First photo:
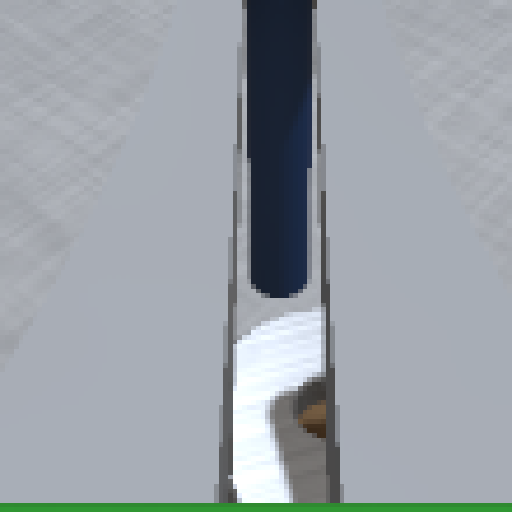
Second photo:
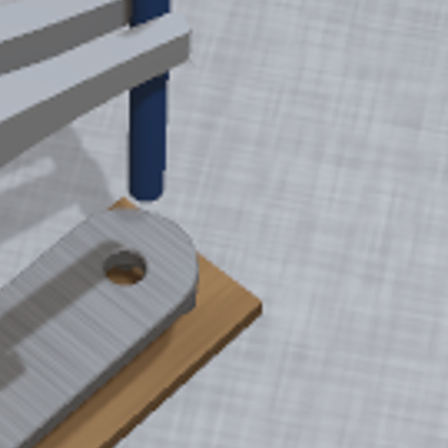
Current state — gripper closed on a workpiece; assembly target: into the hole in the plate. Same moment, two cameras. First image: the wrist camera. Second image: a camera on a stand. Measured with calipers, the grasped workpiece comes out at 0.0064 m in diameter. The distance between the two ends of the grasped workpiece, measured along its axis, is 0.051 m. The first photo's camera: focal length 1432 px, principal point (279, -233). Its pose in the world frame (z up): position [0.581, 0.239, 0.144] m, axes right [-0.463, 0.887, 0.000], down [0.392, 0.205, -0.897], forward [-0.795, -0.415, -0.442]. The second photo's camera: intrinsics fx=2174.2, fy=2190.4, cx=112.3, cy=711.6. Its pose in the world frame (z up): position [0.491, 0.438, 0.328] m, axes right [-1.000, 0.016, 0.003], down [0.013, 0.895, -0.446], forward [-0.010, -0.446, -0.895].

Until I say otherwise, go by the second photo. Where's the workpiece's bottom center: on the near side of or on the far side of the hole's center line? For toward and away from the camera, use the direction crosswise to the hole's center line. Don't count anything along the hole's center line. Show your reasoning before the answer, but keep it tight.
The second photo: bottom at (146, 187), hole at (124, 266)
The first photo: bottom at (279, 275), hole at (330, 405)
Let g be the gap along the axis, d the offset away from the second photo's camera, and s the offset to the right in the second photo
s ≈ 3.5 mm
In the second photo it looks 13.5 mm out along the axis: 0.62 g + 0.79 d - 0.01 s = 13.5
In the first photo it looks -5.8 mm across the axis (right is positive): -0.89 d + 0.45 s = -5.8
Solving: g = 11.3 mm, d = 8.3 mm
So: far side
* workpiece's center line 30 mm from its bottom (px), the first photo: (279, 48)
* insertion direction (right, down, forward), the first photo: [0.00, 0.90, 0.44]
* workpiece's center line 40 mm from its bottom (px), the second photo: (150, 20)
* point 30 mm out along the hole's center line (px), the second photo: (126, 152)
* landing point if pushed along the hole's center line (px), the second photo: (145, 229)
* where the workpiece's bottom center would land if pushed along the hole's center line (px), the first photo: (279, 351)

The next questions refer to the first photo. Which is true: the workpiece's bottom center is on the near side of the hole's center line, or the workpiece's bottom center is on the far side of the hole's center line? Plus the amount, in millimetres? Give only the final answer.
far side, 7.0 mm

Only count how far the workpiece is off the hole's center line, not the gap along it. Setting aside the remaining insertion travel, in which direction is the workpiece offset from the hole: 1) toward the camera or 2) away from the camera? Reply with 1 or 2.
2
